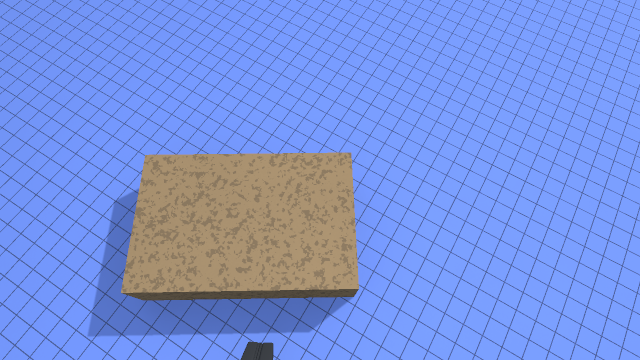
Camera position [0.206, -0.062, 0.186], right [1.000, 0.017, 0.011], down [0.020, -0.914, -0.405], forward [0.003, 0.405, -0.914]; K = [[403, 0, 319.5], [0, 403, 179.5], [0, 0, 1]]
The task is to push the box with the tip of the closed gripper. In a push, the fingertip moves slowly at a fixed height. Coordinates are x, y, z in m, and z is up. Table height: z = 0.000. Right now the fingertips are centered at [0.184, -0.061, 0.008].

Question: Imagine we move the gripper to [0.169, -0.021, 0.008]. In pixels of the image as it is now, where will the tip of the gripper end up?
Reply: [233, 255]

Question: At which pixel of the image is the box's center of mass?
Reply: [248, 225]

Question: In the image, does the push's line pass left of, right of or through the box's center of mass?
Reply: Left of it

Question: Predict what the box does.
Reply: It slides, and turns clockwise by about 10° (seen from above).
